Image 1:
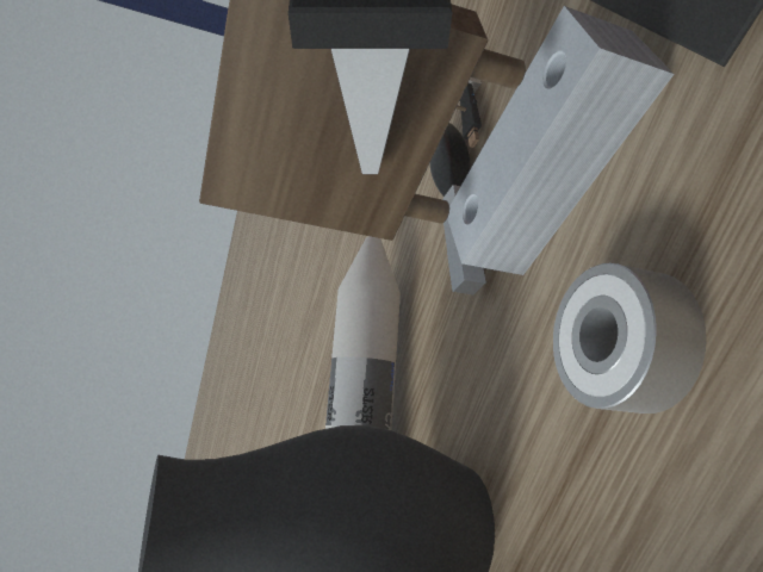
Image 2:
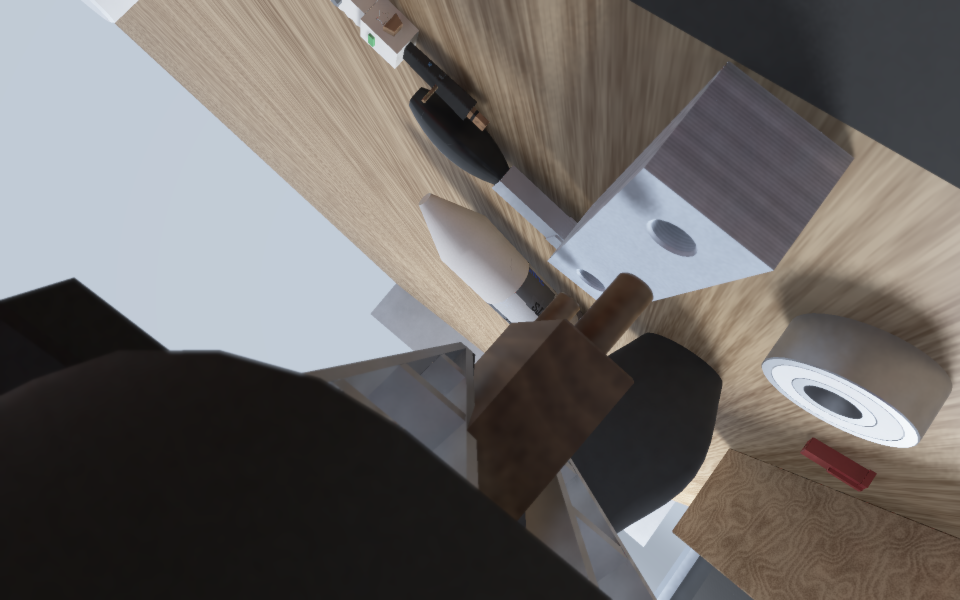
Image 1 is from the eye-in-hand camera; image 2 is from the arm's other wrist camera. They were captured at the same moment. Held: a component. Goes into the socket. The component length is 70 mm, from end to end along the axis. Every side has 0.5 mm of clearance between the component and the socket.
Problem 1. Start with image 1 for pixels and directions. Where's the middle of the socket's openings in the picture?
(508, 146)

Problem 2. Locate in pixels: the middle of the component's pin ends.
(479, 150)

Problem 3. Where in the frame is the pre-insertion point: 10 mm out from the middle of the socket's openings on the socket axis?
(476, 137)

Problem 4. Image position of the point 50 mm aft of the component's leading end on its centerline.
(298, 106)

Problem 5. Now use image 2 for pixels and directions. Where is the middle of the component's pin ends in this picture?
(597, 293)

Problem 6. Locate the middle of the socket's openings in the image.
(621, 264)

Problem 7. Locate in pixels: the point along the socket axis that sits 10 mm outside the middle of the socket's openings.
(593, 300)

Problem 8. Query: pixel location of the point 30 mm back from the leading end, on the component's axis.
(506, 397)

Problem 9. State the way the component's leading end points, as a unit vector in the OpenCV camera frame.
[0.67, -0.74, 0.08]

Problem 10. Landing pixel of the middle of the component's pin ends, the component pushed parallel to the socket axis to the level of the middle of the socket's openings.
(617, 267)

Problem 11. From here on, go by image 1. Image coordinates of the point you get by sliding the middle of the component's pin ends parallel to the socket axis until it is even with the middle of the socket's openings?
(502, 156)

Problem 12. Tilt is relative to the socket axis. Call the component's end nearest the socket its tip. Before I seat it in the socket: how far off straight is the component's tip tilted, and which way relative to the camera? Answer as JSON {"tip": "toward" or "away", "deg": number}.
{"tip": "toward", "deg": 4}

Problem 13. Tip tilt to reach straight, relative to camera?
4° away from the camera.

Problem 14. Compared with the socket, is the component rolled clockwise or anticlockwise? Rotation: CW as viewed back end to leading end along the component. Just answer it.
clockwise

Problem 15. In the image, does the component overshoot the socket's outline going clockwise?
Yes.

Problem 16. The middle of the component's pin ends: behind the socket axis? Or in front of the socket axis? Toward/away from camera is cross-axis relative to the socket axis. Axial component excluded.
behind

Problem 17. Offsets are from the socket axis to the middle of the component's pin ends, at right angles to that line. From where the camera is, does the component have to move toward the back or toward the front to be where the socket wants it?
front

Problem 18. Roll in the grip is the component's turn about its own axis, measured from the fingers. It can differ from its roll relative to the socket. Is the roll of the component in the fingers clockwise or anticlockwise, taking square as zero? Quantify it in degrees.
anticlockwise, 11°

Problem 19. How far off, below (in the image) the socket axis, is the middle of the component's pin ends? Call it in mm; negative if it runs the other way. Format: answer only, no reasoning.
3.1

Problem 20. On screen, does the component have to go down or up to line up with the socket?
Up
